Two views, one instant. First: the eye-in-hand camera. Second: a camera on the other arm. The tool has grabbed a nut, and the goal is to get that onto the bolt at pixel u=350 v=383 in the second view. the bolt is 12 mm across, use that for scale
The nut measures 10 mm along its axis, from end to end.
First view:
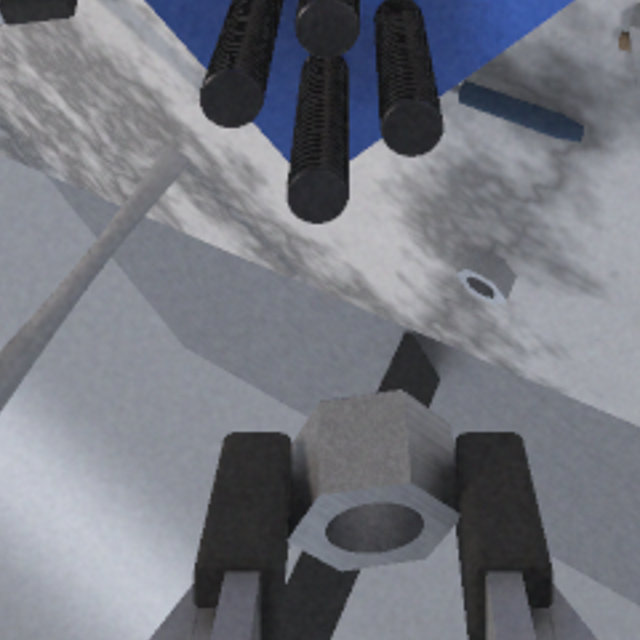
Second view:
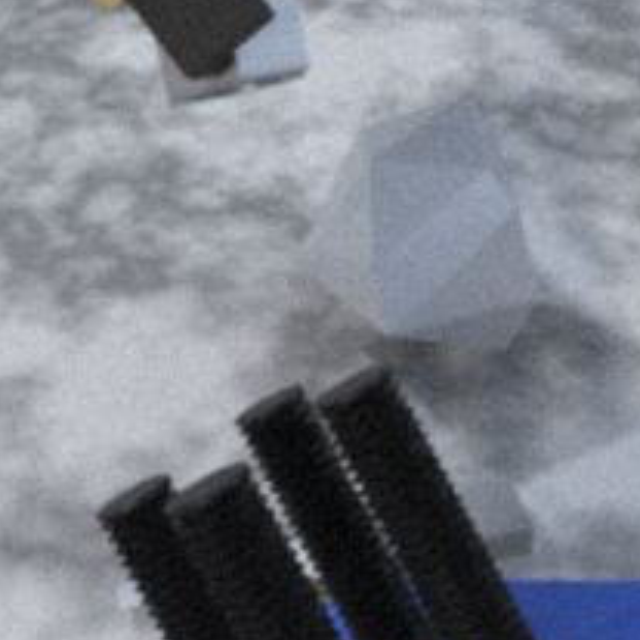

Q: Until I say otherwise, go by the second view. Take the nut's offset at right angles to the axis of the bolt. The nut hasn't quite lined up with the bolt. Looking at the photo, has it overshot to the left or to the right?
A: It has overshot to the right.
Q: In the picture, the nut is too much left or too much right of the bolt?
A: Too much right
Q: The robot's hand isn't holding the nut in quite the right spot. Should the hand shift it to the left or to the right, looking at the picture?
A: It should shift it to the left.
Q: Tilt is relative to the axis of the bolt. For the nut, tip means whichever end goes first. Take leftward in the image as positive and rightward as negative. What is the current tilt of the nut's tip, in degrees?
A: 15.4°
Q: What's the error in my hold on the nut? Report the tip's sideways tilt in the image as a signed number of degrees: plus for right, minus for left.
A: -15.4°
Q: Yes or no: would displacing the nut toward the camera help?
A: Yes
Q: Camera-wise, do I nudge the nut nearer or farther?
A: nearer
